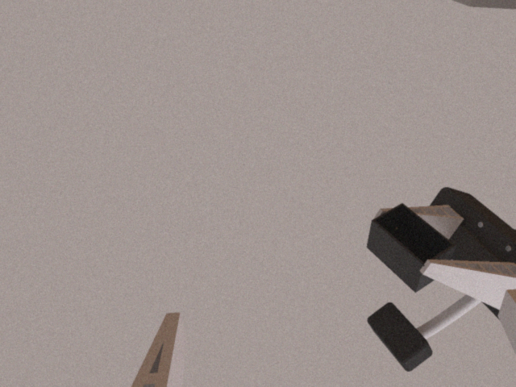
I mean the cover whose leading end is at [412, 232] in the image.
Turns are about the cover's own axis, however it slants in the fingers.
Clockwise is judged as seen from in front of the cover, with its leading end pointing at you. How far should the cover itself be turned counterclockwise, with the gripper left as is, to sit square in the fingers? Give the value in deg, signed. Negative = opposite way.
-13
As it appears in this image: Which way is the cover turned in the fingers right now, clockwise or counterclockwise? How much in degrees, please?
Counterclockwise, 13°
